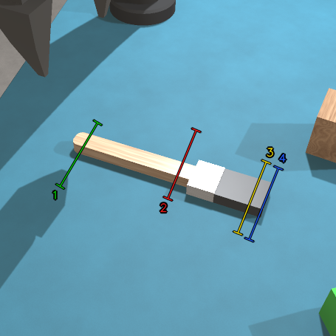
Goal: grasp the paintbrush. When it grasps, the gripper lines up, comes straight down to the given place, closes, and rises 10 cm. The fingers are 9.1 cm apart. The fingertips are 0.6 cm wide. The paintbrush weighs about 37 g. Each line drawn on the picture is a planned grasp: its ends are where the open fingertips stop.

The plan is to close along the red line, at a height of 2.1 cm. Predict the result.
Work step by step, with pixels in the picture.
Open fingertips: (167, 198) and (196, 130)
Way in: clear.
Between the pads: nothing. They close 0.9 cm short of it.
Answer: The fingers miss it, and close on air.
